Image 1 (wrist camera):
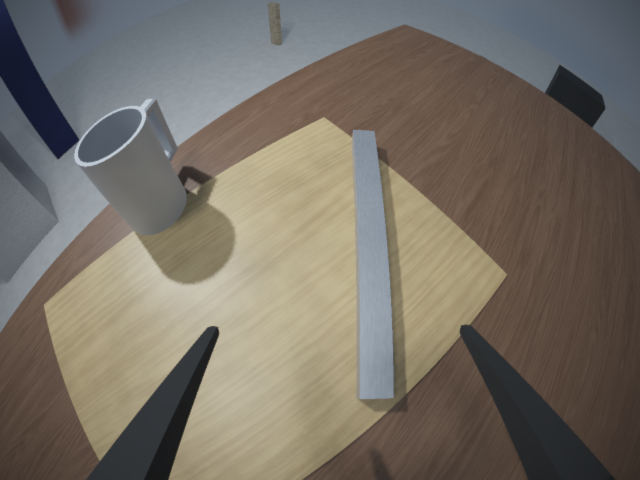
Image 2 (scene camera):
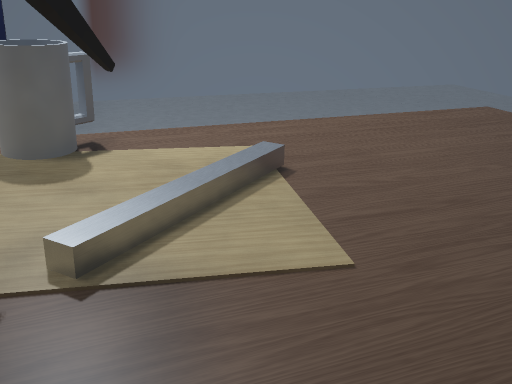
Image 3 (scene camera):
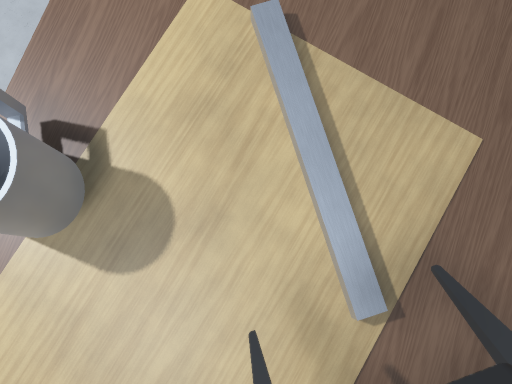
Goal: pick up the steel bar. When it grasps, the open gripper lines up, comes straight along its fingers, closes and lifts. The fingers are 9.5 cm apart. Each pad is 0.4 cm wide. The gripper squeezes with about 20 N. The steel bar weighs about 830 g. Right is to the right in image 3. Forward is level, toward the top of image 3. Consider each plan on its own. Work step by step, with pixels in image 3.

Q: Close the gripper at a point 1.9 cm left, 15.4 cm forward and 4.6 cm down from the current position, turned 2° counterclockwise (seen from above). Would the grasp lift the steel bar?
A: Open fingertips: [227, 80] and [361, 33]
Their height above the table: 6.2 cm
Way in: clear.
Between the pads: nothing. They close 5.4 cm to the side of it.
Answer: No

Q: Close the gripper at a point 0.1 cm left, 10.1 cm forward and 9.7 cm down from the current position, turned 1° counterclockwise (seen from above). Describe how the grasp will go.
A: Open fingertips: [253, 174] and [371, 133]
Their height above the table: 1.1 cm
Way in: clear.
The fingers overlap it by 1.5 cm from their tips.
Width at the pads: 2.2 cm
Once gripped, the pads press on it head-on.
Weight: about 830 g
Center of mass: [313, 153]
The pads can hold that.
Answer: It's held firmly, and lifts cleanly.

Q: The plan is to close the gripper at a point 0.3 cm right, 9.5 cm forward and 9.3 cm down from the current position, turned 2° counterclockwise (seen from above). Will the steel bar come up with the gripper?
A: Open fingertips: [259, 182] and [378, 137]
Their height above the table: 1.5 cm
Way in: clear.
The fingers overlap it by 0.8 cm from their tips.
Width at the pads: 2.2 cm
Once gripped, the pads press on it head-on.
Weight: about 830 g
Center of mass: [313, 153]
The pads can hold that.
Answer: Yes

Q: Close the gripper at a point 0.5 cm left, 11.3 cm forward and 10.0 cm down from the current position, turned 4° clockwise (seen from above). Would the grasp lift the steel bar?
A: Open fingertips: [247, 154] and [366, 123]
Their height above the table: 0.8 cm
Way in: clear.
The fingers overlap it by 1.9 cm from their tips.
Width at the pads: 2.3 cm
Once gripped, the pads press on it head-on.
Weight: about 830 g
Center of mass: [313, 153]
The pads can hold that.
Answer: Yes.

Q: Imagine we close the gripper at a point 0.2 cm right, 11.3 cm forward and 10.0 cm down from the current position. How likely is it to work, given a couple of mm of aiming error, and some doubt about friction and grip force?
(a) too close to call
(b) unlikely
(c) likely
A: Open fingertips: [258, 158] and [374, 119]
Their height above the table: 0.8 cm
Way in: clear.
The fingers overlap it by 2.0 cm from their tips.
Width at the pads: 2.2 cm
Once gripped, the pads press on it head-on.
Weight: about 830 g
Center of mass: [313, 153]
The pads can hold that.
Answer: c
